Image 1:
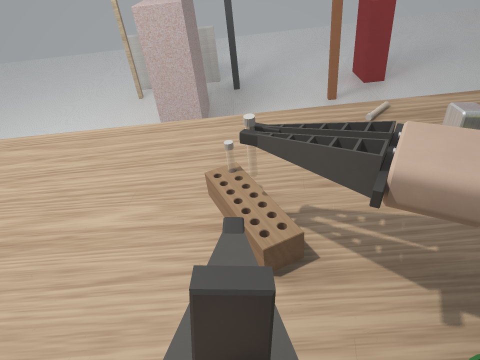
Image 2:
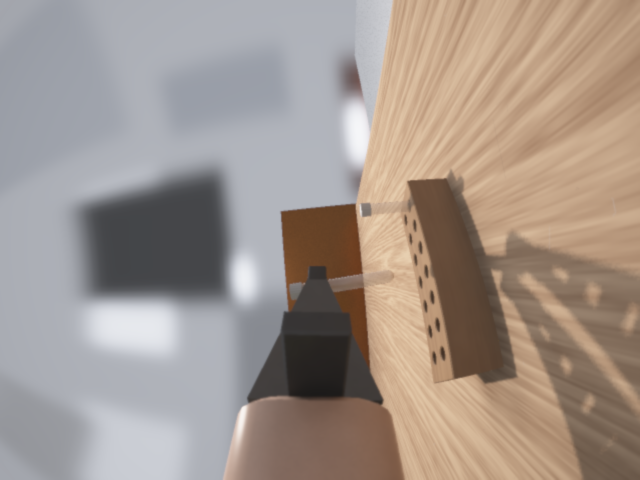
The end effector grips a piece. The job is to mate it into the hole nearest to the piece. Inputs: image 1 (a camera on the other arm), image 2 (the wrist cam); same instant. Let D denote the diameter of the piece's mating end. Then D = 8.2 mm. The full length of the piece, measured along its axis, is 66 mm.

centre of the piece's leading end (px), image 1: [253, 176]
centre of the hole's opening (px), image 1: [254, 194]
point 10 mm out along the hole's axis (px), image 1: [253, 186]
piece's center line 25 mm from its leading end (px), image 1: [252, 155]
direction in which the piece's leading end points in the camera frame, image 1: [0.09, 0.78, 0.62]
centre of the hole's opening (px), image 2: [426, 271]
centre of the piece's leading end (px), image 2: [393, 275]
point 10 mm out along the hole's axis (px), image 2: [411, 273]
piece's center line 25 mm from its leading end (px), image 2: [355, 282]
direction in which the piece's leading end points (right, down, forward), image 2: [0.99, -0.16, -0.04]
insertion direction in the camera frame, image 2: [0.99, -0.10, -0.06]
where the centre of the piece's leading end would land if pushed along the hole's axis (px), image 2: [426, 271]
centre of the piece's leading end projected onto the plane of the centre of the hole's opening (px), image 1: [255, 194]
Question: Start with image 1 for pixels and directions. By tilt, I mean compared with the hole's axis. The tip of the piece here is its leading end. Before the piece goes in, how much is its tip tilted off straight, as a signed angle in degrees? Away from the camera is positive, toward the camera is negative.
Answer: +4°
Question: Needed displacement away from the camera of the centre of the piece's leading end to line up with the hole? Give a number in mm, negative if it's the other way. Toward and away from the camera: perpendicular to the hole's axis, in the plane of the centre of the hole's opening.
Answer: -0.4
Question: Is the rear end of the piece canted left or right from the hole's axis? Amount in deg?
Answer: 1° right
